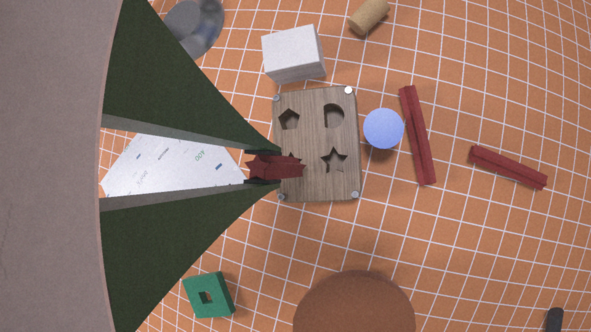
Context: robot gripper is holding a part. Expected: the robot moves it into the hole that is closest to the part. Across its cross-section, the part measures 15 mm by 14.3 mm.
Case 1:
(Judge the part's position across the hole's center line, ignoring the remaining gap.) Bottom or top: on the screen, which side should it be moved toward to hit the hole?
top
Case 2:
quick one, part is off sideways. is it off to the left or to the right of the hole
to the right
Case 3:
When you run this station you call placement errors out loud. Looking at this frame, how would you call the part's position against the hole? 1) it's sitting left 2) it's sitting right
2
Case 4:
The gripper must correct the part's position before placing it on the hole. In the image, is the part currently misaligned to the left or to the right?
To the right
